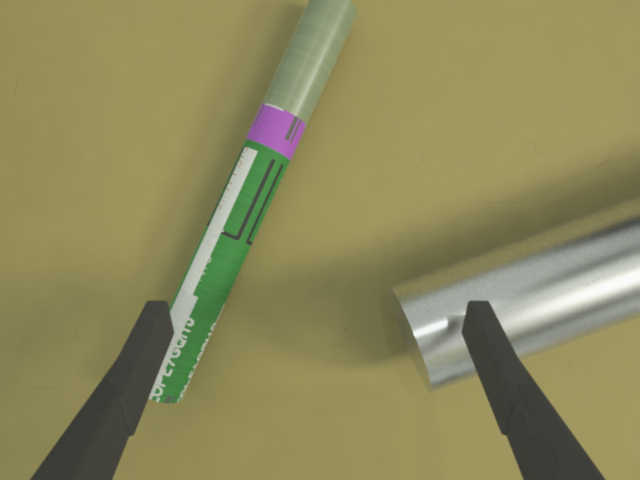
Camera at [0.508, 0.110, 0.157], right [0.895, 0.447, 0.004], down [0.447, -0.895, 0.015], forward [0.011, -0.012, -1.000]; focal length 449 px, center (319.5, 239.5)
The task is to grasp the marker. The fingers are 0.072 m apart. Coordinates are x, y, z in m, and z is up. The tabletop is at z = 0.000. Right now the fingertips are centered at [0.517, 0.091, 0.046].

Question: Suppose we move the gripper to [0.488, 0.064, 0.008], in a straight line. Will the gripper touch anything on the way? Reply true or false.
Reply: true

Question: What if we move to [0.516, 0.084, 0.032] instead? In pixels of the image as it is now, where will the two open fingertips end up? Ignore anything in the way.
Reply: [173, 329] and [432, 328]

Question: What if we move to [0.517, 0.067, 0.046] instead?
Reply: [127, 406] and [419, 405]
